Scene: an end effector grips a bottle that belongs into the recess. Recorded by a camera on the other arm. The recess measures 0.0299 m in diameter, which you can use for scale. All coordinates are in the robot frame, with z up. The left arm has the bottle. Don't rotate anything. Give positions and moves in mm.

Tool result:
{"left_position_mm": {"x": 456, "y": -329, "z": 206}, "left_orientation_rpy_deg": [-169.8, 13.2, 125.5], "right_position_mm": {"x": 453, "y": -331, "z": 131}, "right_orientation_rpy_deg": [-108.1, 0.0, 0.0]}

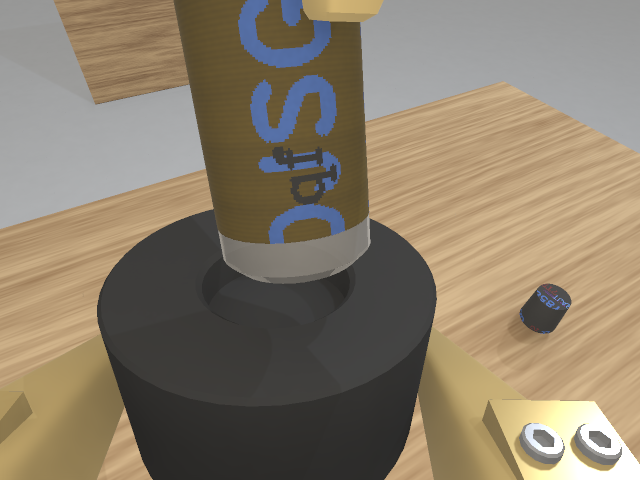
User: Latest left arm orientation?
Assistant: [-169.8, 13.2, 125.5]

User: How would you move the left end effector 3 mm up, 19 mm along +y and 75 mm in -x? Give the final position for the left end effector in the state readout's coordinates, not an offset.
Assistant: {"x": 381, "y": -310, "z": 209}
